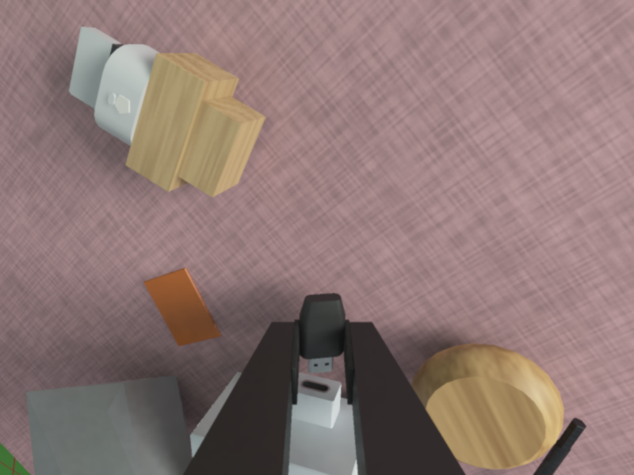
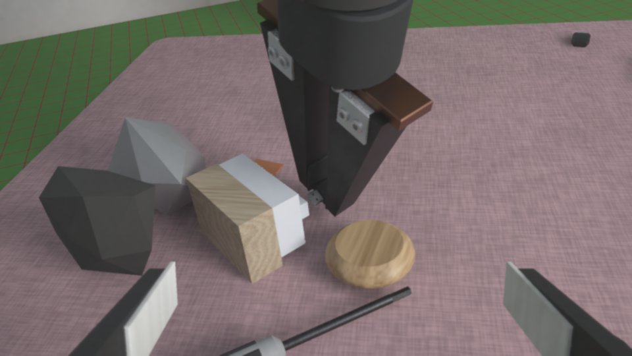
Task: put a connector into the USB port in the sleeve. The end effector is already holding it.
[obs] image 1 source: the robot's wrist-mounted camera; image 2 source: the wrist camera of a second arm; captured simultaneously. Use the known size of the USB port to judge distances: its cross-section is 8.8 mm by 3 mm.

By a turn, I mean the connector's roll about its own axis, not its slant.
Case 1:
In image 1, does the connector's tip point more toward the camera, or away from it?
away
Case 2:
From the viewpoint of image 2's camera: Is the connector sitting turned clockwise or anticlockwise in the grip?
clockwise
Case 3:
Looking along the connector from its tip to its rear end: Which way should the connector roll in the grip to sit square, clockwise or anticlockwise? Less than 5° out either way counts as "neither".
anticlockwise
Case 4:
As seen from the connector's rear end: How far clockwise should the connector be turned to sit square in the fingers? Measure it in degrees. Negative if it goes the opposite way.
10
